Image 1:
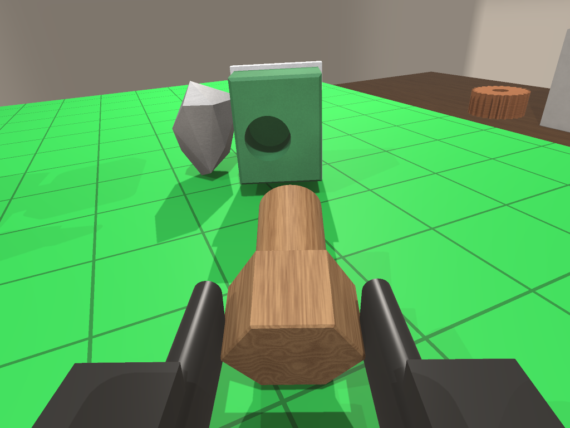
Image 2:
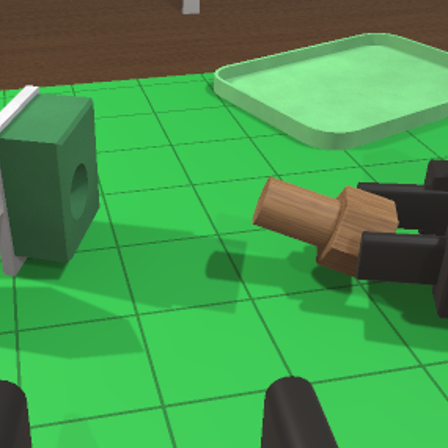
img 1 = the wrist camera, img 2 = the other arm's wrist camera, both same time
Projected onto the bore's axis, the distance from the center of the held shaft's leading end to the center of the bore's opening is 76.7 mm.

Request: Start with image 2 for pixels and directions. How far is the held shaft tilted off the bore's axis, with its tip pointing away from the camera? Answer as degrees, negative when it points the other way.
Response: -8
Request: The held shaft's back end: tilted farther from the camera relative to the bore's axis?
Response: yes
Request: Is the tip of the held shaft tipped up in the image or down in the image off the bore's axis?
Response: up
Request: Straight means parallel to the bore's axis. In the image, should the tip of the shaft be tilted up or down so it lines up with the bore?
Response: down
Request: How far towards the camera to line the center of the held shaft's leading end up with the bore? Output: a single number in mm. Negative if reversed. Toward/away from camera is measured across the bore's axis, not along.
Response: 10.2
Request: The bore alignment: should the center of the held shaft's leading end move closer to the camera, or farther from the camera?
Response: closer
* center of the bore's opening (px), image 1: (267, 139)
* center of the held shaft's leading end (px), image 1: (290, 209)
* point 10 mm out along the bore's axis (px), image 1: (266, 145)
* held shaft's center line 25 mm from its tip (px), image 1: (291, 267)
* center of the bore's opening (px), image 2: (79, 191)
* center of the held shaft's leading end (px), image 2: (261, 200)
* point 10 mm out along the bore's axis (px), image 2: (101, 194)
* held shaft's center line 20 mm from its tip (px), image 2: (306, 216)
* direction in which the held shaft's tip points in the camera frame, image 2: [-0.94, -0.33, 0.04]
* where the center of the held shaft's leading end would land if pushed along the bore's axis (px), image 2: (87, 181)
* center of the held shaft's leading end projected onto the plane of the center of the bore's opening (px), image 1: (289, 140)
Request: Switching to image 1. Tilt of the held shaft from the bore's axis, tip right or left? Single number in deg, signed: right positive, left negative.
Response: -1
